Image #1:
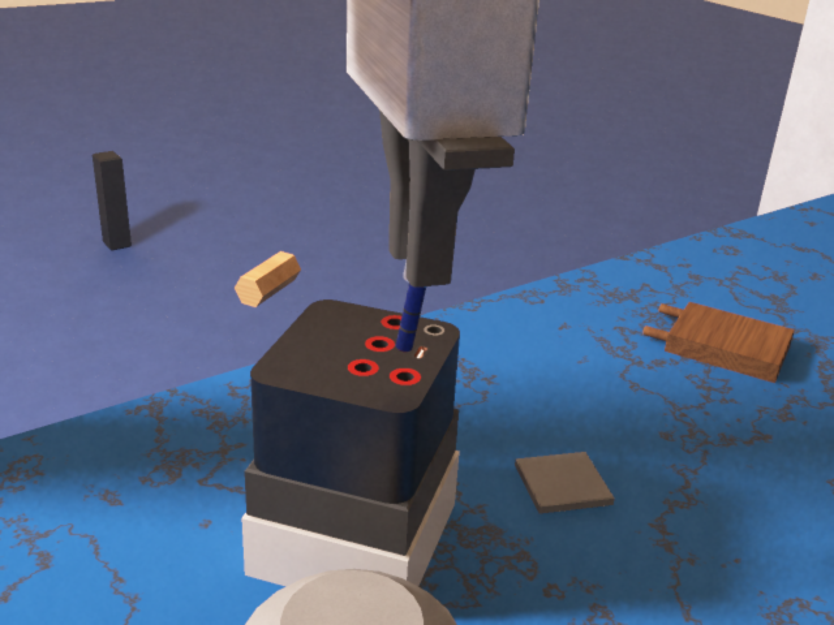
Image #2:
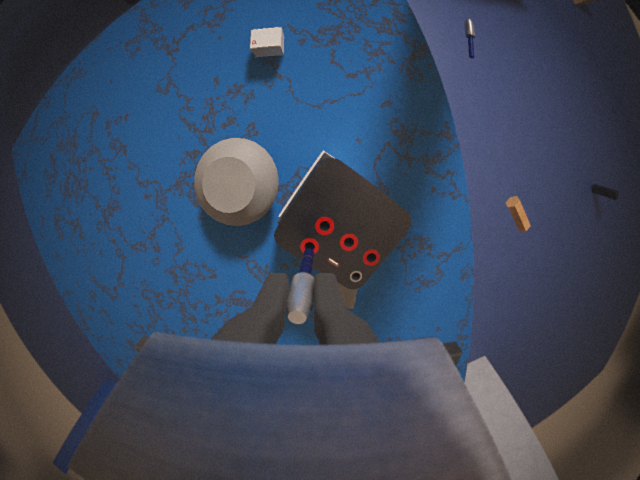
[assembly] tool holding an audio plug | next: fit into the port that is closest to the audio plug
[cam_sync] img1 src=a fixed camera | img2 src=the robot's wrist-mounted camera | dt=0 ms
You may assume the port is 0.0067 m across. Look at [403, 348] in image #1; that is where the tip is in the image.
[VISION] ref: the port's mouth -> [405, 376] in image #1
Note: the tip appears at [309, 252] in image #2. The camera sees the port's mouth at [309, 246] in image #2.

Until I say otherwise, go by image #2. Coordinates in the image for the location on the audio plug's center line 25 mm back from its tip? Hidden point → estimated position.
[304, 276]
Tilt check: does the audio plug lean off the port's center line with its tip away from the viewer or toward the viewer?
toward
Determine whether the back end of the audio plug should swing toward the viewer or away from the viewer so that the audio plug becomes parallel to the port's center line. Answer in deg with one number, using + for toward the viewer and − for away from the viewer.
+7
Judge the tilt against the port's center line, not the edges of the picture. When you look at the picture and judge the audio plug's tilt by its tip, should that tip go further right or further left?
The tip should go further left.
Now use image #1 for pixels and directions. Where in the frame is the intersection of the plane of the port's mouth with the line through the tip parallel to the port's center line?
[402, 377]
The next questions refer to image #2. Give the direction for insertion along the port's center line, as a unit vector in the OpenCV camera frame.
[0.00, -0.36, 0.93]
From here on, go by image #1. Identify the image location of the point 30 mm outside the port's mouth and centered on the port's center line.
[408, 305]
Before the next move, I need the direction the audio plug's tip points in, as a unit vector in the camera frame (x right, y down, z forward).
[-0.19, 0.84, 0.51]
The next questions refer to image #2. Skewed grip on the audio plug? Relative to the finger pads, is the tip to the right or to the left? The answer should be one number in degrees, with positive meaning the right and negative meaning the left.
+4
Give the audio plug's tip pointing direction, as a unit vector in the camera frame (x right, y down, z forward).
[0.07, -0.47, 0.88]
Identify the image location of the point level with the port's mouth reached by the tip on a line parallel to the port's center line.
[309, 245]
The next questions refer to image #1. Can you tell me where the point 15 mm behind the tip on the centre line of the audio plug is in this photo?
[411, 314]
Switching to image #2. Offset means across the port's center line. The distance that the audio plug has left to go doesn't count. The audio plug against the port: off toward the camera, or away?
toward the camera
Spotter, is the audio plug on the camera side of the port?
Yes
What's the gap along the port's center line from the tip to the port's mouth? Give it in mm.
12.3 mm
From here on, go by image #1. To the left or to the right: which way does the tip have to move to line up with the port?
right
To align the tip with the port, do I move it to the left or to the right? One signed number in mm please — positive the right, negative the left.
+1.1
